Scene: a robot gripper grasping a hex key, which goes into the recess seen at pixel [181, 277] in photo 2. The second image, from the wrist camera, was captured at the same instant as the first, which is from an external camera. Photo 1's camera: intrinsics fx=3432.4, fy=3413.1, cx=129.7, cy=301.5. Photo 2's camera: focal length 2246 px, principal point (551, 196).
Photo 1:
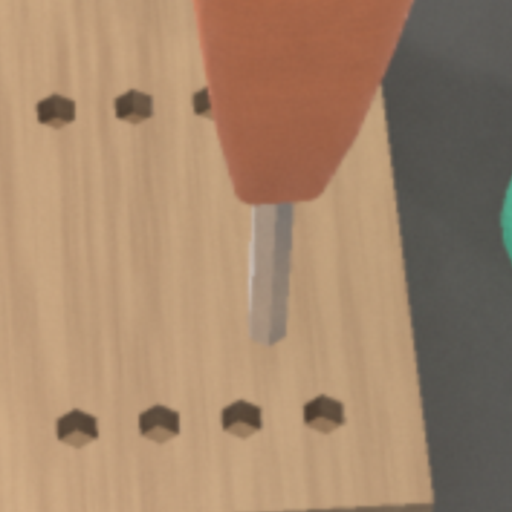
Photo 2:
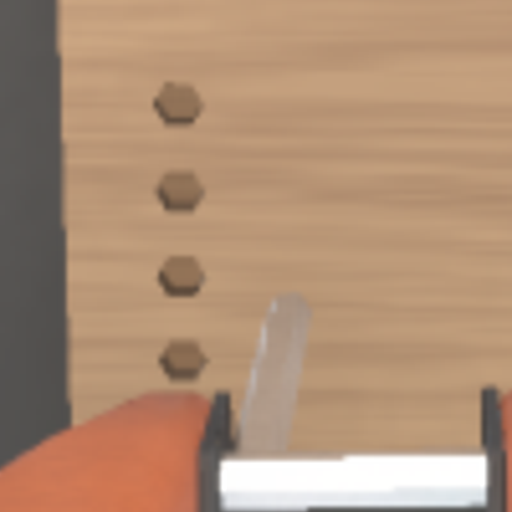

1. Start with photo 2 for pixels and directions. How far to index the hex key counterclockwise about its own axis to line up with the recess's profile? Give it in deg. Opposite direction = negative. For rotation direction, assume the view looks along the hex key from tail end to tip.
-1
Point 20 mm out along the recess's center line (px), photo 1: (247, 323)
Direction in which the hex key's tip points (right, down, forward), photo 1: [0.01, 0.48, 0.88]
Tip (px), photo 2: (289, 311)
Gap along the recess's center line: 0.2 mm
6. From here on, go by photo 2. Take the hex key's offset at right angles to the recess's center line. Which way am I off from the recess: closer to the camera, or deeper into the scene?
Deeper into the scene.
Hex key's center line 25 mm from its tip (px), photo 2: (274, 381)
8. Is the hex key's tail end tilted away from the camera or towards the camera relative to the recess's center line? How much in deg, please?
0 degrees
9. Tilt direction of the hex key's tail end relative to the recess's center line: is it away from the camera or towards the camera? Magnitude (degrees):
0 degrees
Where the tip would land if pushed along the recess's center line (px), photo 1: (266, 330)
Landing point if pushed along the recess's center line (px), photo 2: (289, 310)
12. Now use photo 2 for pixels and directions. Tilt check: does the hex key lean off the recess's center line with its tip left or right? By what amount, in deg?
2 degrees right
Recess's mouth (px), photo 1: (241, 419)
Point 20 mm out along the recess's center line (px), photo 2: (167, 331)
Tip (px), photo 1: (266, 329)
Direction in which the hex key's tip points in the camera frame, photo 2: [-0.06, -0.20, 0.98]
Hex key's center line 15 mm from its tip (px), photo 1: (270, 261)
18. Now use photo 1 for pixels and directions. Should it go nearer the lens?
Yes
